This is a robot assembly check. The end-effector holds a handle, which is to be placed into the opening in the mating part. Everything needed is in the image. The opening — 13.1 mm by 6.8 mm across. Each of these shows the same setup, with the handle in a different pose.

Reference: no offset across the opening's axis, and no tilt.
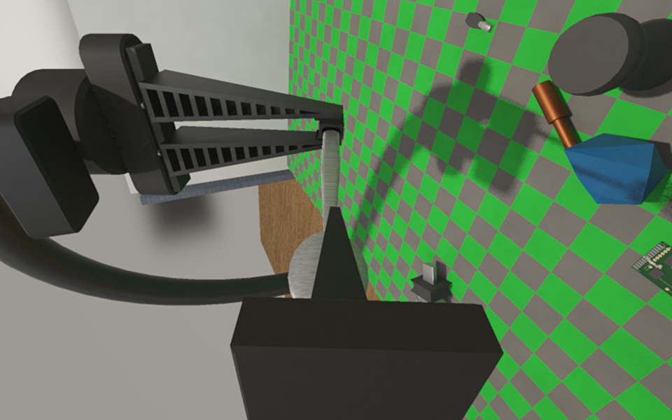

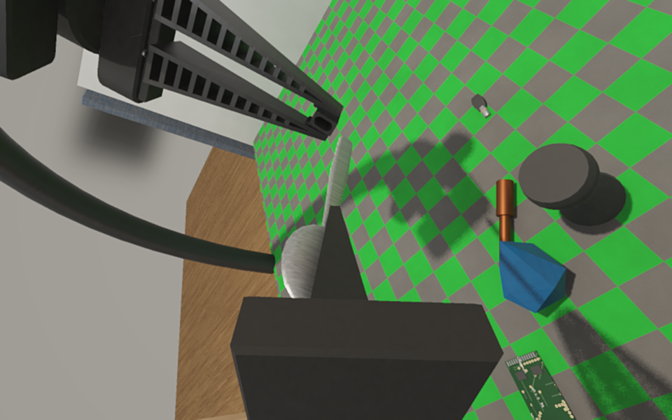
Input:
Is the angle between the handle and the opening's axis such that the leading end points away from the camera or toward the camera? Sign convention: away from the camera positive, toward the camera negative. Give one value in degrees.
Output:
0

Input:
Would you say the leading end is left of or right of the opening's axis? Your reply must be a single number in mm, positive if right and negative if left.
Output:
18.1

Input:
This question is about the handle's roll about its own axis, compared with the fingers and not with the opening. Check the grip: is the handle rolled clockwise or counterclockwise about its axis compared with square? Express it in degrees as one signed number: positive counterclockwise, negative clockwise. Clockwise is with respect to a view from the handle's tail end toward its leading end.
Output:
-27

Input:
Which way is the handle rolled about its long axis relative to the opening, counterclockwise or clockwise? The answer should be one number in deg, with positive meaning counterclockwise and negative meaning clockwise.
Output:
0

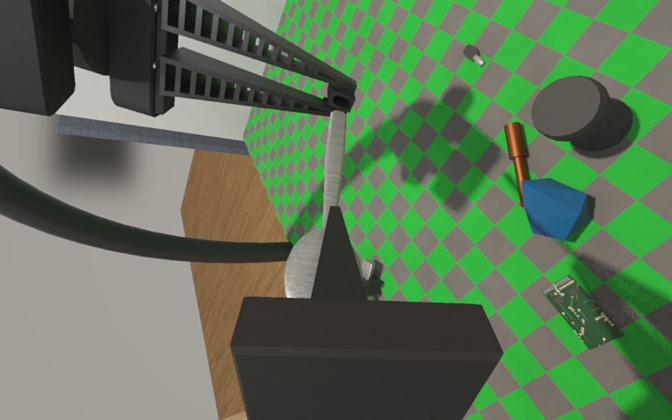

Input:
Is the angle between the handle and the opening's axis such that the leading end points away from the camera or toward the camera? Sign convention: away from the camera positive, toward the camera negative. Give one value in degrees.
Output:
-6

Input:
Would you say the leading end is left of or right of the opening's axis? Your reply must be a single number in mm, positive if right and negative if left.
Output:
-2.4

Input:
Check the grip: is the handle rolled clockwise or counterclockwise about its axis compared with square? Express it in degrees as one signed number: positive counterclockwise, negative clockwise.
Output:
-8

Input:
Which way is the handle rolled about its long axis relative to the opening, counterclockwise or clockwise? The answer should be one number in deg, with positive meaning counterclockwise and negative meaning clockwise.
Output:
11

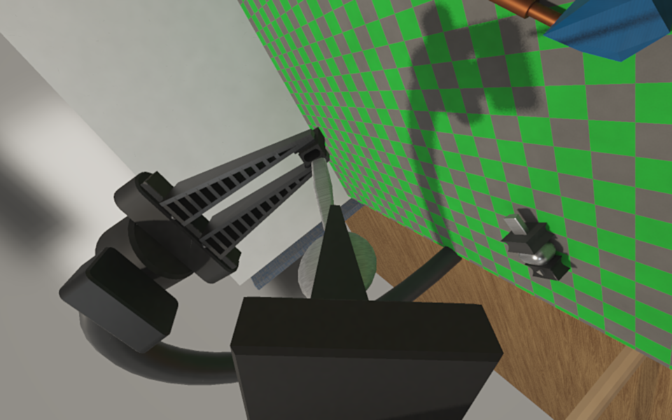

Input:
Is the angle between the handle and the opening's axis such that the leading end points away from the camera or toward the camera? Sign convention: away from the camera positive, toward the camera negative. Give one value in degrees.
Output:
6

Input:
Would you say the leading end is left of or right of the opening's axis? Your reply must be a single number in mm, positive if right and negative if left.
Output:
4.6

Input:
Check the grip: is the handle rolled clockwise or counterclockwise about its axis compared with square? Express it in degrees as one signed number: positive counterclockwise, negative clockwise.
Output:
18

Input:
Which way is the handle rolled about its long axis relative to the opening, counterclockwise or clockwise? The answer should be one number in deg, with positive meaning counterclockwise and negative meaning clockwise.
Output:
-14

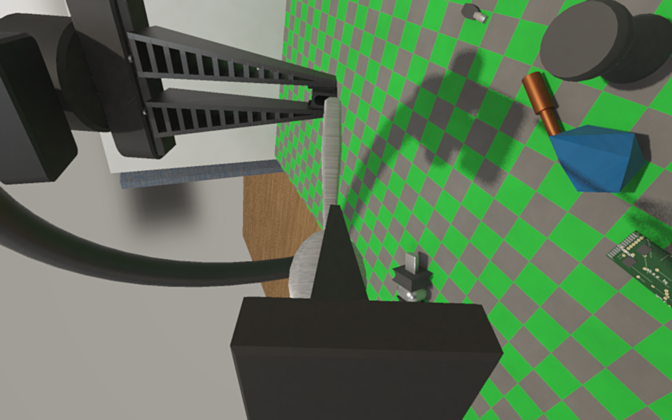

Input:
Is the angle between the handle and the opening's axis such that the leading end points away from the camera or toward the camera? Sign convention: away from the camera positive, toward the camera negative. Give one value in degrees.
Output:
-12

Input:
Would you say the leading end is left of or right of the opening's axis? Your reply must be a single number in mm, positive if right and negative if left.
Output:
5.9

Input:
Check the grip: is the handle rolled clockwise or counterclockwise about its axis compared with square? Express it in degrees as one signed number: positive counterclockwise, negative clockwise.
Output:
0

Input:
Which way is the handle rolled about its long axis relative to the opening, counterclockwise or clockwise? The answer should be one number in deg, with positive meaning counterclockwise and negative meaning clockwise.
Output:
4

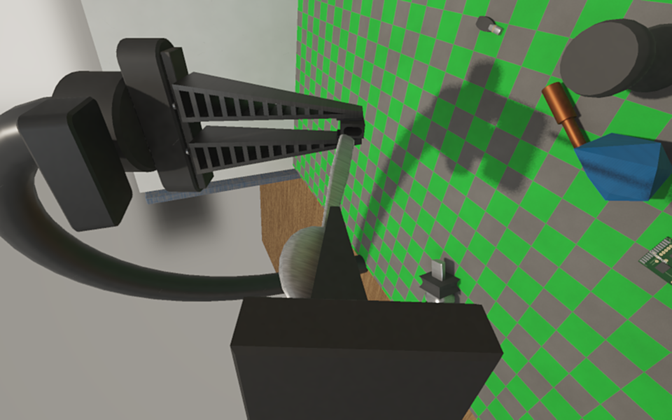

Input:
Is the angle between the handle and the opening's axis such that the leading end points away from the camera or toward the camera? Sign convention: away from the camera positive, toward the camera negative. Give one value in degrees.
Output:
3

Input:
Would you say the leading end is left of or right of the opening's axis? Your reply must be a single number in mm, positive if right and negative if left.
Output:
-3.9

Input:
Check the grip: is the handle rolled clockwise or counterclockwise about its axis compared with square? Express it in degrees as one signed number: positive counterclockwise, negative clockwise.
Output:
-21

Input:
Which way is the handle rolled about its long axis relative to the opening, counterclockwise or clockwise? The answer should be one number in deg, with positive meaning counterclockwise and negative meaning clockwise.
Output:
-21

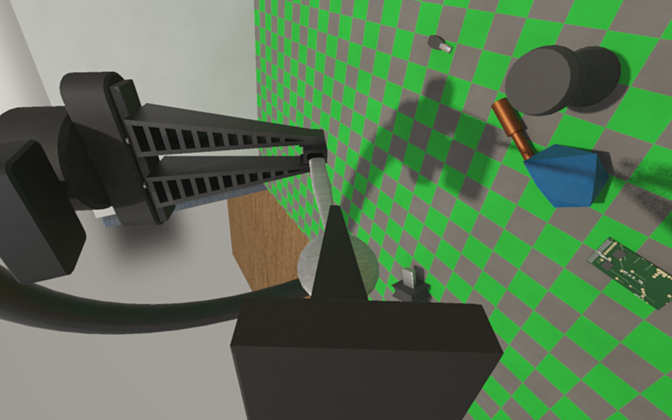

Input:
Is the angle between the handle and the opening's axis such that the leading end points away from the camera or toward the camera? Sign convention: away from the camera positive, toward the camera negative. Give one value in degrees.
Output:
9

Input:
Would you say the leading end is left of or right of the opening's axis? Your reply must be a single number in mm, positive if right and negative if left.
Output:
0.3

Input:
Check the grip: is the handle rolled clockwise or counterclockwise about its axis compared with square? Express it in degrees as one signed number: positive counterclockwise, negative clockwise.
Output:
6

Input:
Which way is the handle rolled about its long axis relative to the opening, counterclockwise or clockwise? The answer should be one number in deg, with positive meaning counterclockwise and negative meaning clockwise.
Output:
6

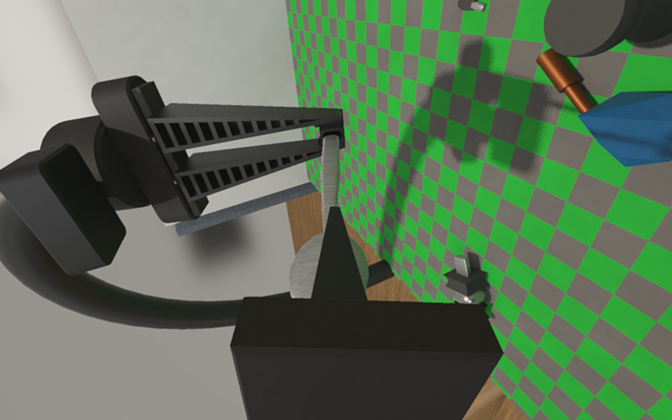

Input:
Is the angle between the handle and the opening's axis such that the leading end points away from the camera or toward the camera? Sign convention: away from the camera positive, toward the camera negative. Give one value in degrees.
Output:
0

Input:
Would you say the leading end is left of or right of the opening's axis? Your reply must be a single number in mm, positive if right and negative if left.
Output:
-0.8

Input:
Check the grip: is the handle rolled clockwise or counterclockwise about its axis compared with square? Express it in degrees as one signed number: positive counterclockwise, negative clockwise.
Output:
9

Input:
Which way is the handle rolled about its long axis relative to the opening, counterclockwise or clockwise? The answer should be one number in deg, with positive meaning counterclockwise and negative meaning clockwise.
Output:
0
